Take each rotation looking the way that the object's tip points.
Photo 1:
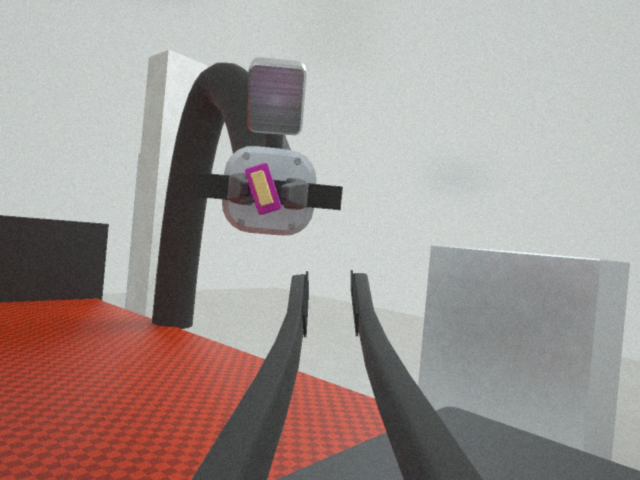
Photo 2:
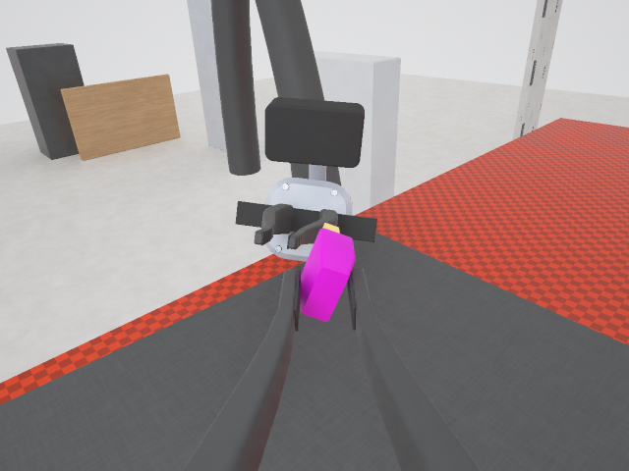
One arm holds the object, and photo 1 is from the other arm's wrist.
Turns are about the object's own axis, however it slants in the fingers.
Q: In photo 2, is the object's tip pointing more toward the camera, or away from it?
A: Away

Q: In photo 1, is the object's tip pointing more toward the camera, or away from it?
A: Toward

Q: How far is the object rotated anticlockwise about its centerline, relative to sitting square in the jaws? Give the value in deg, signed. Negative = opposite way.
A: -22.6
